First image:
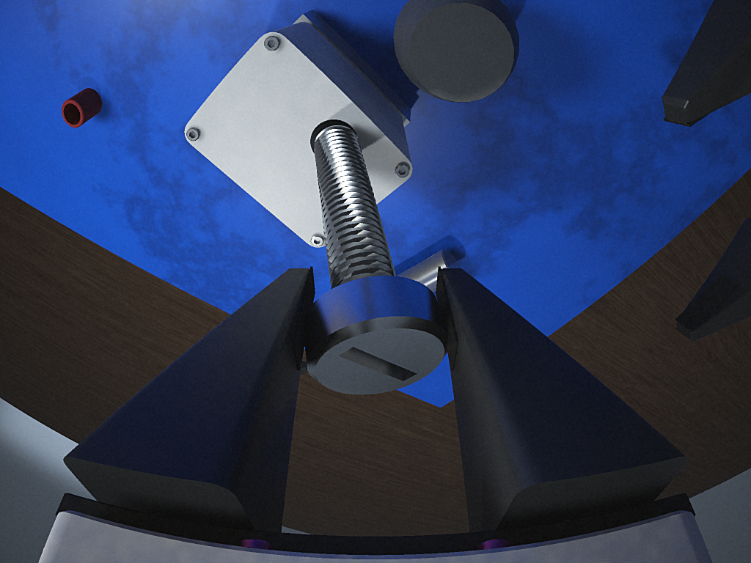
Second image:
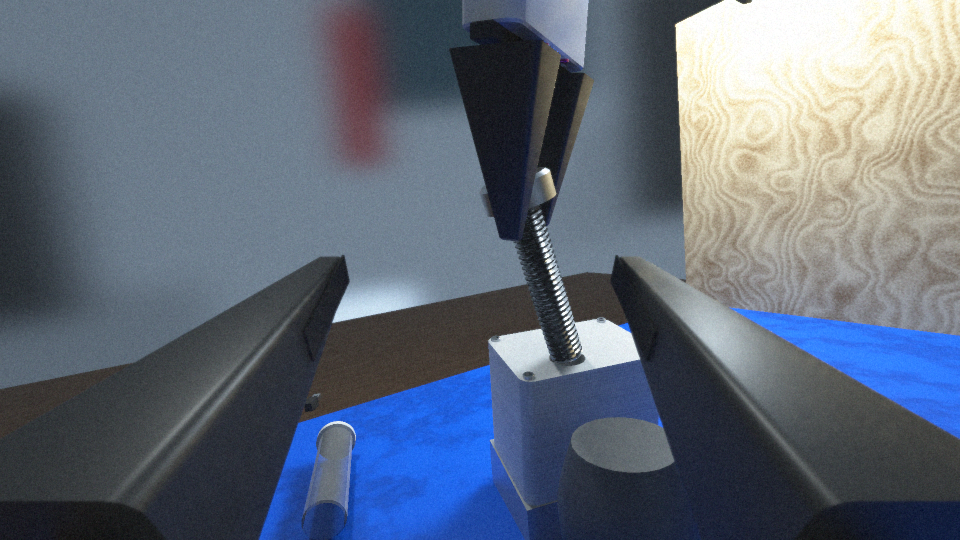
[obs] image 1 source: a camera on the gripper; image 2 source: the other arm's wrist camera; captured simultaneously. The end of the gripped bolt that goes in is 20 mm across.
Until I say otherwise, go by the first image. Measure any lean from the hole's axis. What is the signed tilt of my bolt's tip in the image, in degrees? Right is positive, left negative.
-13°
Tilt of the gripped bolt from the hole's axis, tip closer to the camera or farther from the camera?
closer
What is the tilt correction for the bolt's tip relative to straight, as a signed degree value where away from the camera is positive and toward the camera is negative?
+9°
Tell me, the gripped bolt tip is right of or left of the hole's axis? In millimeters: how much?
right, 1.1 mm
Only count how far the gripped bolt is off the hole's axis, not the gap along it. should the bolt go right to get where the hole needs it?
no
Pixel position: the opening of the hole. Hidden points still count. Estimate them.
[334, 142]
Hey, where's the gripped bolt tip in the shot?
[336, 143]
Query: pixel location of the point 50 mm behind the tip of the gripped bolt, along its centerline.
[350, 218]
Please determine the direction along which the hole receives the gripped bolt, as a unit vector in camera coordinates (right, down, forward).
[0.00, -0.62, 0.79]
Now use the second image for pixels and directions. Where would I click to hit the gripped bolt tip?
[566, 354]
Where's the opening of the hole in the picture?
[567, 357]
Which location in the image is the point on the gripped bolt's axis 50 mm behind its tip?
[543, 278]
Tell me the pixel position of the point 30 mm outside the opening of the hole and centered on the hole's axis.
[566, 309]
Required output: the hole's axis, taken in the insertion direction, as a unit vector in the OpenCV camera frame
[0.06, 0.97, 0.24]
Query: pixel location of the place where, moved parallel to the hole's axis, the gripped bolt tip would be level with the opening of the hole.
[566, 358]
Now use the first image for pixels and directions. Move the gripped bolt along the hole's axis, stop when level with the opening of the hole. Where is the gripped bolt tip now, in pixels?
[336, 142]
